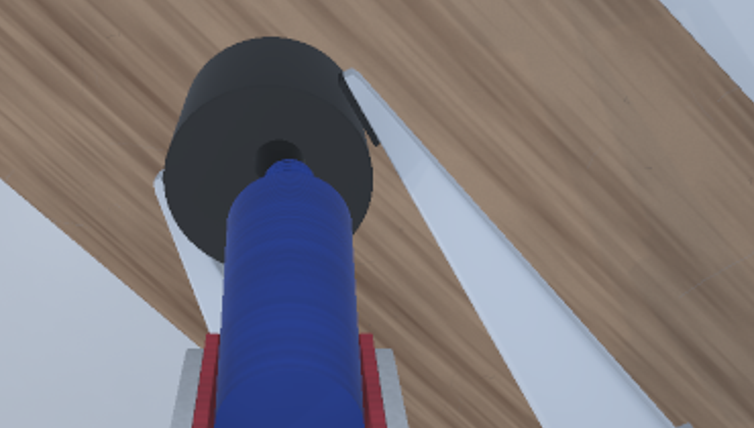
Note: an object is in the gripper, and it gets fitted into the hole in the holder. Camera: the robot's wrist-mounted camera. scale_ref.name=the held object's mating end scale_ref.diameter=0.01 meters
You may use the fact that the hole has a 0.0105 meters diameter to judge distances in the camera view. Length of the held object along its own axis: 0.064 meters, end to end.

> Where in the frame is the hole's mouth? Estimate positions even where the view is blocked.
(278, 163)
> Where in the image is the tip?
(289, 181)
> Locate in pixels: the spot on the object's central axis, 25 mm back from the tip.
(289, 250)
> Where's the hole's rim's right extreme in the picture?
(304, 163)
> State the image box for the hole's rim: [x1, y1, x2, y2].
[253, 140, 304, 186]
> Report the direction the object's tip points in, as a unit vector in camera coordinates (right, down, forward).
[0.00, -0.36, 0.93]
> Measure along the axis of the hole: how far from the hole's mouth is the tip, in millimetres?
11.2 mm
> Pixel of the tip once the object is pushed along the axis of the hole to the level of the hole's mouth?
(289, 156)
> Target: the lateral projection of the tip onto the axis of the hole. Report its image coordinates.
(278, 188)
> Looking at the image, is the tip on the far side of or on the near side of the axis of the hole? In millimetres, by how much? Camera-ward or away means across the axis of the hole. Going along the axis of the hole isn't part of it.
1.5 mm to the near side
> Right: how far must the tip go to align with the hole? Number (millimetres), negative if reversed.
-2.1
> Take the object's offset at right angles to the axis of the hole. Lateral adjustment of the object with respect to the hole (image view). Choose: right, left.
Left
